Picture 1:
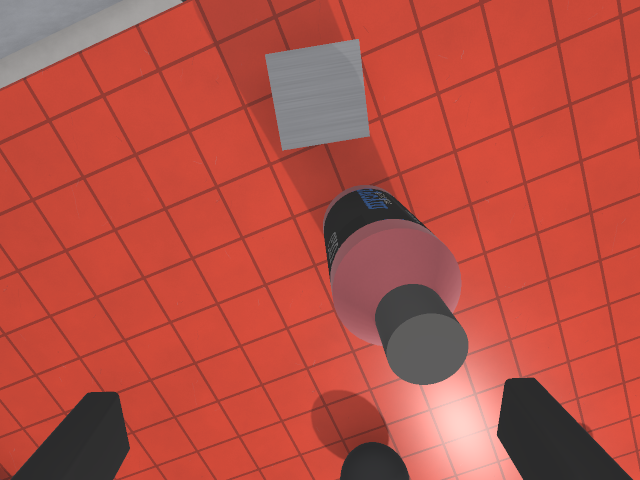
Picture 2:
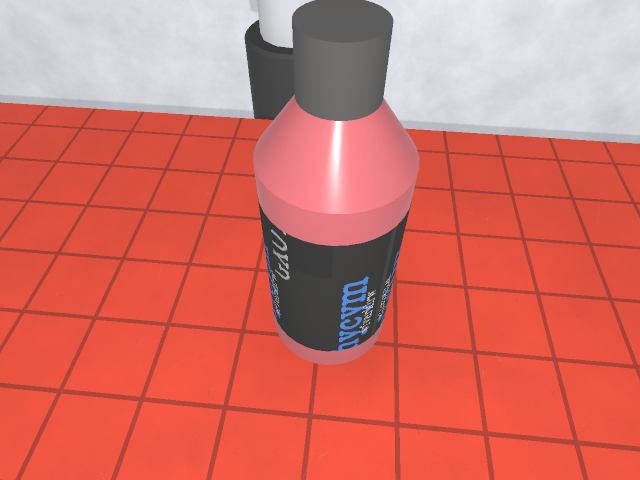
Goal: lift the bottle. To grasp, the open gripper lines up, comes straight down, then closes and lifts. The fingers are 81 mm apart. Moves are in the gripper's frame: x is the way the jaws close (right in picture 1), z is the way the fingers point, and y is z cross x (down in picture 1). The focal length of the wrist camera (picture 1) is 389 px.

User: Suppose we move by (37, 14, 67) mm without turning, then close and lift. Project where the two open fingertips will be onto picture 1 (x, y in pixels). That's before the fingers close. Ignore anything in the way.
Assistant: (303, 318) and (508, 312)

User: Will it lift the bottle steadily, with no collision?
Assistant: Yes.
